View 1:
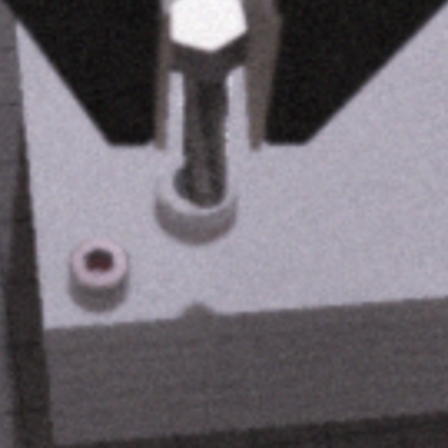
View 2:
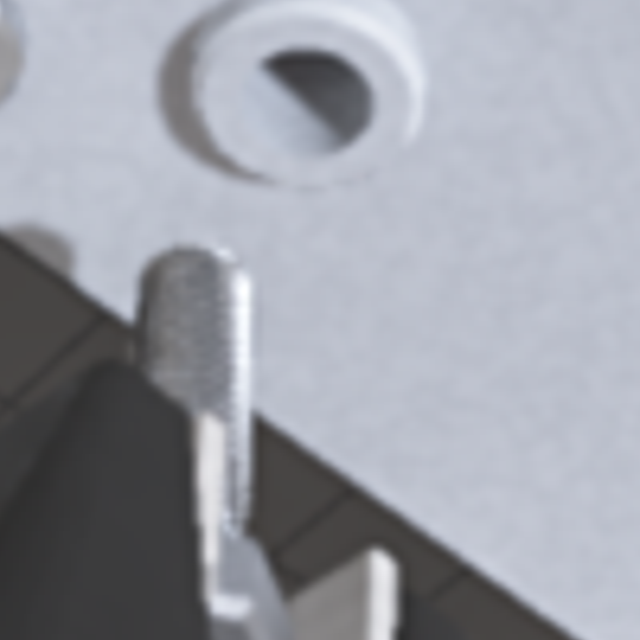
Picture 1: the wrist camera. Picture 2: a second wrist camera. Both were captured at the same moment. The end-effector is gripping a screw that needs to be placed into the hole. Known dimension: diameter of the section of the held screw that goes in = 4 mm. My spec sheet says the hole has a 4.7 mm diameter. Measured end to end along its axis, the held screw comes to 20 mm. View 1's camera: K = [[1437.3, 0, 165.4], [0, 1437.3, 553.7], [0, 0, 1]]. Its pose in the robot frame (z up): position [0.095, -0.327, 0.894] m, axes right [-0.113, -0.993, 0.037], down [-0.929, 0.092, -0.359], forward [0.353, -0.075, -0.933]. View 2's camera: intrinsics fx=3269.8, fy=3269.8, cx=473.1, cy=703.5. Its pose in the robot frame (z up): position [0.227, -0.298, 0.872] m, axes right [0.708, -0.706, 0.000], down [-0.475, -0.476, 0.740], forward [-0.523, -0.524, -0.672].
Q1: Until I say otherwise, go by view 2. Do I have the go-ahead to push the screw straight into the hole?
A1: Not yet. Swing the screw's back end 6 degrees further from the camera, pivoting on its tip. Move the screw 3.3 mm to the right and 3.9 mm nearer to the camera. Then slide it straight in.
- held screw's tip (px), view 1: (205, 193)
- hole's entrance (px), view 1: (197, 182)
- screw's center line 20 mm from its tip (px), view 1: (205, 19)
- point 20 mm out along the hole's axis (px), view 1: (211, 34)
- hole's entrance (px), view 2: (307, 103)
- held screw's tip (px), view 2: (195, 287)
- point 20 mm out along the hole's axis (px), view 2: (284, 511)
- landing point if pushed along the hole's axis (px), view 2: (204, 183)
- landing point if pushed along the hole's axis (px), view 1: (201, 228)
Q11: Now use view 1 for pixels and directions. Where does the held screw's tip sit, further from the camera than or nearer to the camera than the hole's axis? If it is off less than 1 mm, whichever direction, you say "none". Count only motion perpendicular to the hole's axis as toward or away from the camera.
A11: nearer
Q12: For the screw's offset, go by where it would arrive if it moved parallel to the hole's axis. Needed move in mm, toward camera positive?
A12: -5.0 mm
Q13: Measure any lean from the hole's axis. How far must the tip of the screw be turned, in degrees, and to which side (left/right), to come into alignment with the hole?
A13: 4 degrees, left
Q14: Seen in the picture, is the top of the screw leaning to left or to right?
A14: left
